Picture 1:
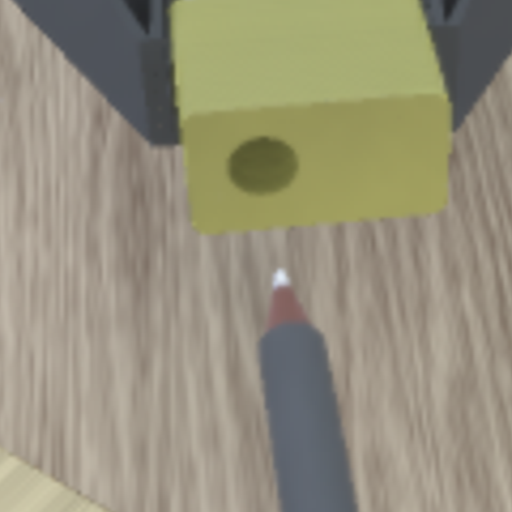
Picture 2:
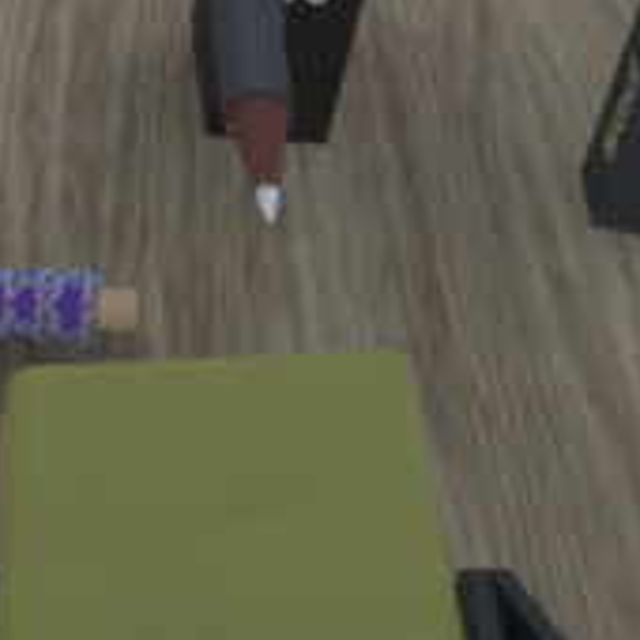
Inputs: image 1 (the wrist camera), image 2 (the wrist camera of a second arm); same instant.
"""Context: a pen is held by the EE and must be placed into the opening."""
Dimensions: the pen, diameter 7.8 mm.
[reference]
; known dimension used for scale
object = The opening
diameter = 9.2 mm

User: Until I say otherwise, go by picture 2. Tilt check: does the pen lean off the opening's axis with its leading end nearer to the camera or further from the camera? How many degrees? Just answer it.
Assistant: further, 4°
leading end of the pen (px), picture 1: (279, 272)
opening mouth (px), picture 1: (263, 166)
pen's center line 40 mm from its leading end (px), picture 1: (317, 497)
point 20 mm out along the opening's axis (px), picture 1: (277, 262)
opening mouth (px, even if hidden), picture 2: (291, 423)
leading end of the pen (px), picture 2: (270, 221)
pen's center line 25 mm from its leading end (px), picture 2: (250, 55)
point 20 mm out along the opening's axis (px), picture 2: (272, 258)
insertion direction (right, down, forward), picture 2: [0.06, 0.55, -0.83]
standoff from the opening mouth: 23.7 mm
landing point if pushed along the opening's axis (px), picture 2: (292, 412)
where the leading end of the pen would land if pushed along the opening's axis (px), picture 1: (261, 158)

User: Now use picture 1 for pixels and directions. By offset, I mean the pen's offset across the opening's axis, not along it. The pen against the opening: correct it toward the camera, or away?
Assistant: away

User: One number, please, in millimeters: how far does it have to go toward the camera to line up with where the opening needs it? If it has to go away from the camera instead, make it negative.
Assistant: -1.4 mm
